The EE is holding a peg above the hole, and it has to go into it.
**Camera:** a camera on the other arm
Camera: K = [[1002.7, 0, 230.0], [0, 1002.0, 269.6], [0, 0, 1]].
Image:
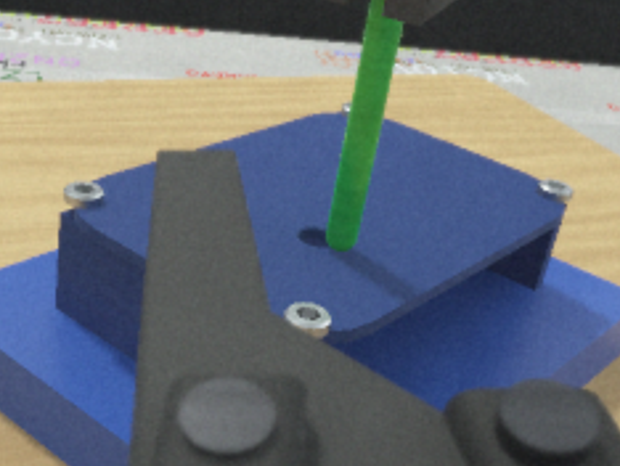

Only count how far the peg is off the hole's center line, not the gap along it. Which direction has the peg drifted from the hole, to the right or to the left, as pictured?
It has drifted to the right.
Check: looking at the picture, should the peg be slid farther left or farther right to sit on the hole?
Farther left
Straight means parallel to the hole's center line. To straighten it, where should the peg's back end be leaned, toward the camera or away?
It should be leaned away from the camera.
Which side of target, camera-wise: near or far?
Near.
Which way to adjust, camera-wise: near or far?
Far.
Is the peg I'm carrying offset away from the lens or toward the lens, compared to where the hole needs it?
It's offset toward the lens.
